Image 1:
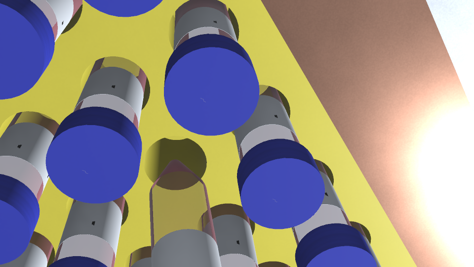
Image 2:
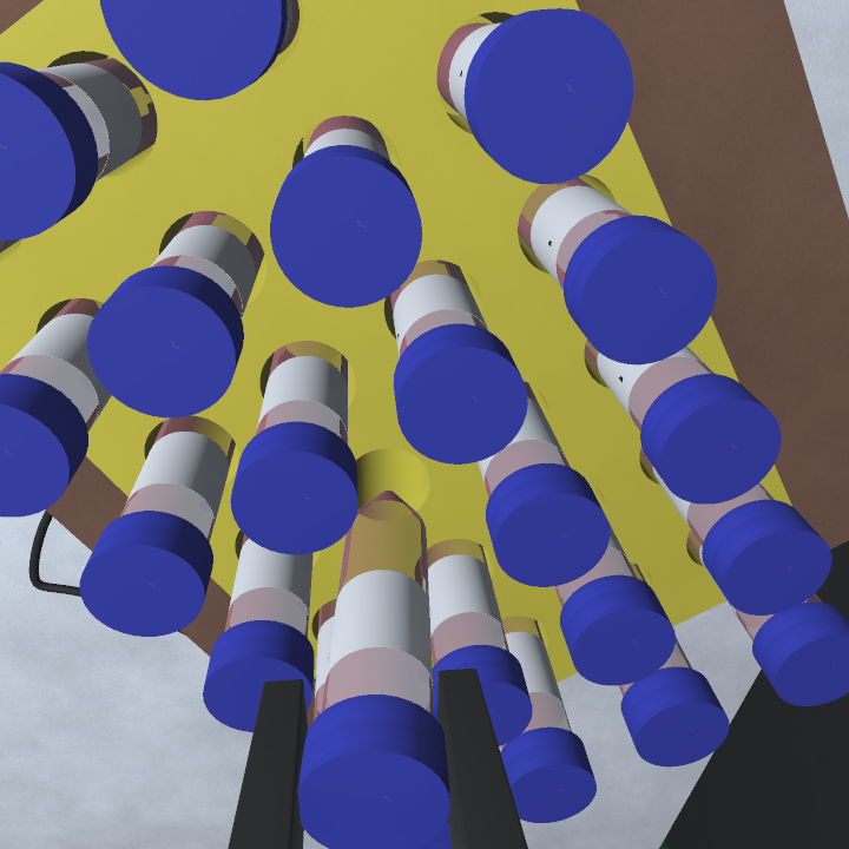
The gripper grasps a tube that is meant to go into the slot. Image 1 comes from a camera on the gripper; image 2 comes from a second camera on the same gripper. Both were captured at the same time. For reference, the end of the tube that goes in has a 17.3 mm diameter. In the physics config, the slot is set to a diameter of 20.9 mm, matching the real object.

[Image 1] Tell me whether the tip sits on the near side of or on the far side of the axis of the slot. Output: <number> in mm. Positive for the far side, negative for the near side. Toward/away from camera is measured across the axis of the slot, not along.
-1.5

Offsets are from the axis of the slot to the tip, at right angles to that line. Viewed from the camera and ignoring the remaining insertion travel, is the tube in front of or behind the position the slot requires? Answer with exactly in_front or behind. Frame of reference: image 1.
in_front

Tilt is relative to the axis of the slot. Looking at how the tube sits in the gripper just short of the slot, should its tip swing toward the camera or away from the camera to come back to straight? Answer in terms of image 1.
Its tip should swing 4° away from the camera.

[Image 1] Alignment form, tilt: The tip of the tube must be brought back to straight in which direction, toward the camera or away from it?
The tip must be brought back 4° away from the camera.

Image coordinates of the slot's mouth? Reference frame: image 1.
[175, 163]

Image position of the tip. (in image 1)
[175, 164]

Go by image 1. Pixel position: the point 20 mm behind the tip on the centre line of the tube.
[179, 204]

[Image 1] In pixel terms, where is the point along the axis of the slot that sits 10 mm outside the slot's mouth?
[175, 180]

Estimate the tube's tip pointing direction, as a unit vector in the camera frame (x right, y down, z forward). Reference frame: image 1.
[-0.16, -0.52, 0.84]

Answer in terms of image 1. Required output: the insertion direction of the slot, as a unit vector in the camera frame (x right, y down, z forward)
[-0.09, -0.46, 0.89]

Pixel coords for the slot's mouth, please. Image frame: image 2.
[387, 485]

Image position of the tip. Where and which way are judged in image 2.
[388, 498]

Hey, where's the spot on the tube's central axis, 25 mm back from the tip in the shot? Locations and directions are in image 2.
[385, 560]

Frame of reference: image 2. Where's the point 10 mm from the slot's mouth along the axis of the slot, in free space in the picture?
[389, 510]

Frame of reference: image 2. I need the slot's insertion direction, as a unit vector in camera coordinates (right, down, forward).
[-0.09, -0.48, 0.87]

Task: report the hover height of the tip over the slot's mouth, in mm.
3.2

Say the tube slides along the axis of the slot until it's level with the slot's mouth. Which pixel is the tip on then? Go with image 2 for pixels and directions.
[387, 490]

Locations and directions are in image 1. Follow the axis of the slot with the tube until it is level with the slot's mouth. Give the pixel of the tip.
[175, 160]

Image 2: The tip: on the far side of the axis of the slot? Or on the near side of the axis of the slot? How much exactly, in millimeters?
1.5 mm to the far side
